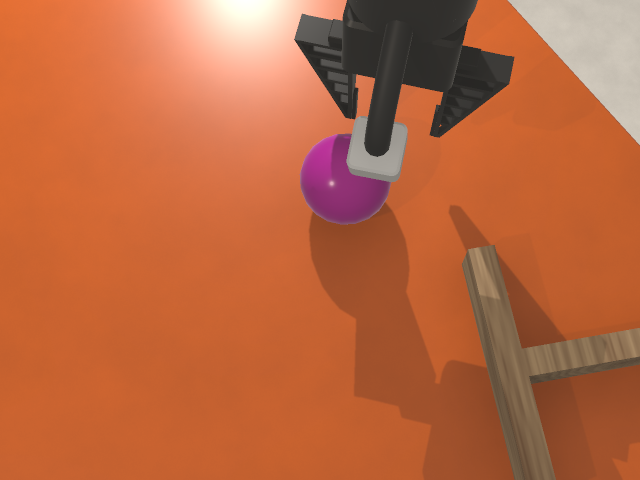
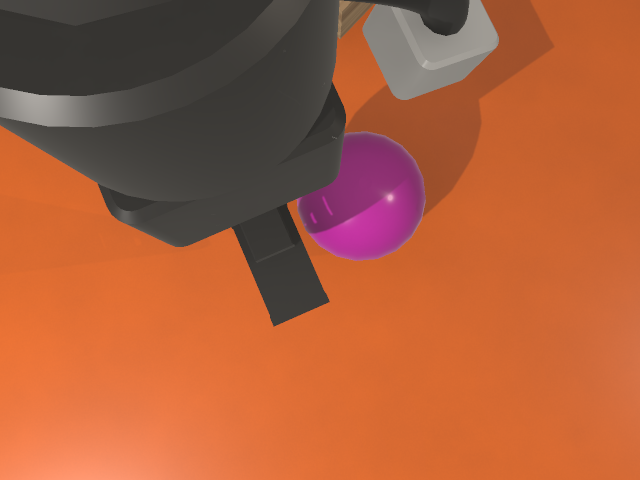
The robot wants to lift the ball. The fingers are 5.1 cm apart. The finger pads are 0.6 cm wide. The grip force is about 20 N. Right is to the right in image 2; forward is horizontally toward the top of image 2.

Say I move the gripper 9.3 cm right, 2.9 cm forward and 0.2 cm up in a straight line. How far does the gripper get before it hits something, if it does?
About 1.3 cm
